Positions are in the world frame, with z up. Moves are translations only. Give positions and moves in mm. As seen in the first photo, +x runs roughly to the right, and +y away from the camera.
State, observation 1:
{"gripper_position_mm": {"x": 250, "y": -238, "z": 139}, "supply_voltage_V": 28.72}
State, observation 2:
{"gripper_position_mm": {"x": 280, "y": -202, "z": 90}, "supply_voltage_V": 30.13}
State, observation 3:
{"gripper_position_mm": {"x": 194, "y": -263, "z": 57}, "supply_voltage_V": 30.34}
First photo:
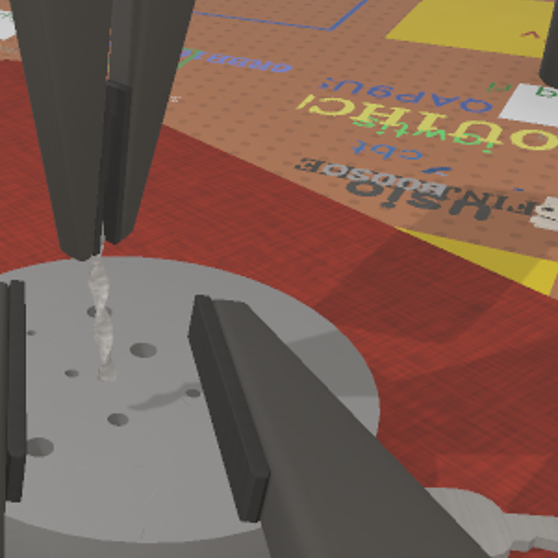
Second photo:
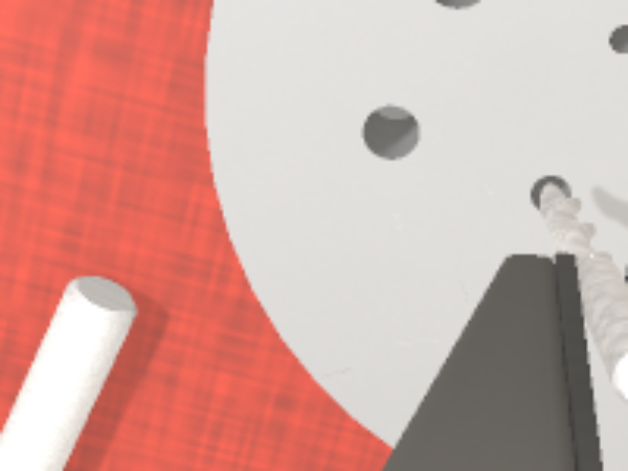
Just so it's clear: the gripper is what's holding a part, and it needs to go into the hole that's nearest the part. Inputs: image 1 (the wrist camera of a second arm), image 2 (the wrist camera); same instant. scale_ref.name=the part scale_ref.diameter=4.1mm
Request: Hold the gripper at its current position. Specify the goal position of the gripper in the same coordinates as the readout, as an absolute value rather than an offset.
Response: {"x": 194, "y": -263, "z": 57}
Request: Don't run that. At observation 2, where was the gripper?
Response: {"x": 280, "y": -202, "z": 90}
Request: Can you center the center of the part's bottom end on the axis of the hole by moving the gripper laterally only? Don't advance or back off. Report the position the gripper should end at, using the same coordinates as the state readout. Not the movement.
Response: {"x": 196, "y": -265, "z": 57}
